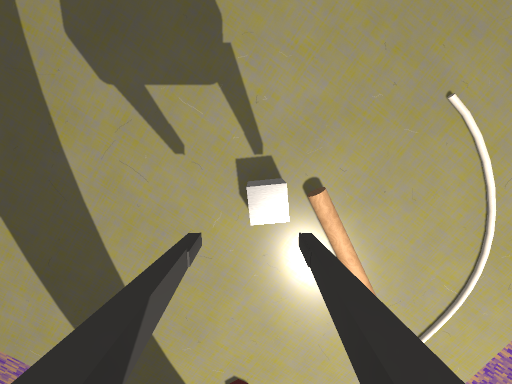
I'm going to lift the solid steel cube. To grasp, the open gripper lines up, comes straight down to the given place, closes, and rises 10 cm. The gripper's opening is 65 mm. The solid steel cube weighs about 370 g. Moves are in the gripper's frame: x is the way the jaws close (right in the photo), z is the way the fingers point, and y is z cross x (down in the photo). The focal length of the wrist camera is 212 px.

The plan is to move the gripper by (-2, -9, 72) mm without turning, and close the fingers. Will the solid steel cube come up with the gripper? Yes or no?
No
